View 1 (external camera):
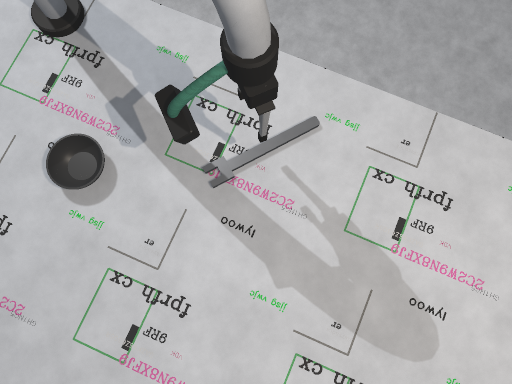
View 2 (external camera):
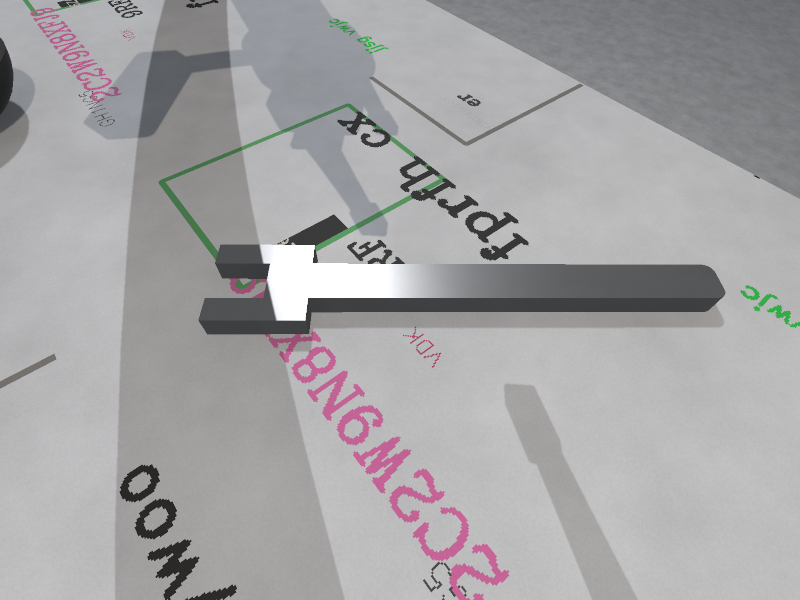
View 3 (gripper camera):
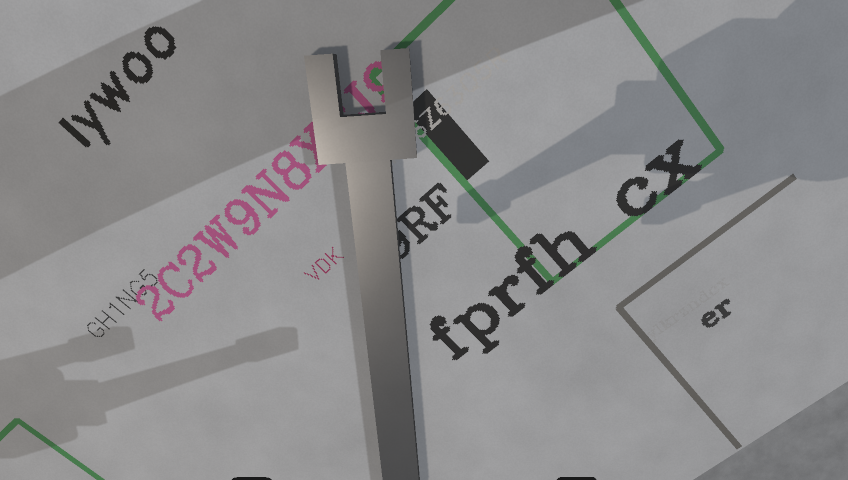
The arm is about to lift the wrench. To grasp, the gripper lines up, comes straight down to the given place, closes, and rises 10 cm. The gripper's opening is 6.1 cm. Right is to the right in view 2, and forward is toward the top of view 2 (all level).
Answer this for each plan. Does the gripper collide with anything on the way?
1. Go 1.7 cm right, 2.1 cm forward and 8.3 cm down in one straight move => No
